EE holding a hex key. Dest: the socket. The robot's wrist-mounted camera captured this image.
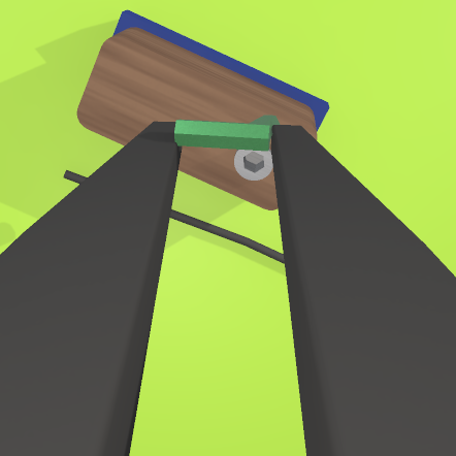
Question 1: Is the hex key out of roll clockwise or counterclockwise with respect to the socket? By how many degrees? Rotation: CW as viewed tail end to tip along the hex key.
Counterclockwise, 23°
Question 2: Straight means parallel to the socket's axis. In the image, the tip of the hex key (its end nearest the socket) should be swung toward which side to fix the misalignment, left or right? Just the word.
left
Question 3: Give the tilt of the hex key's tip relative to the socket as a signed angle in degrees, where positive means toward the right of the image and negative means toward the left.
+4°
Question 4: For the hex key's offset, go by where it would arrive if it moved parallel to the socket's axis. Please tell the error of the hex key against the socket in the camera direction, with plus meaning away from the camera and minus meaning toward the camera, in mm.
-12.6 mm
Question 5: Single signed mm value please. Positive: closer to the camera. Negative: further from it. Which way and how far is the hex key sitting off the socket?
12.6
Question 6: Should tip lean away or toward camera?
toward
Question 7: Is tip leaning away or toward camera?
away
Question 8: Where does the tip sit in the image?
(269, 124)
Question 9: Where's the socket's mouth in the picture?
(253, 162)
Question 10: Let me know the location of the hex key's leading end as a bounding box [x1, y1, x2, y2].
[259, 114, 280, 134]
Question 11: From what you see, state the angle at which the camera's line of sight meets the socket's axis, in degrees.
20°
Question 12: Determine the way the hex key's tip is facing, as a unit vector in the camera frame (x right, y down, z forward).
[0.12, -0.06, 0.99]
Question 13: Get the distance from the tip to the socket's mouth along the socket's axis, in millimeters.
4.7 mm
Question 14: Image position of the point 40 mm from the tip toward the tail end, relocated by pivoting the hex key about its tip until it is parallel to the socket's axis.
(264, 180)
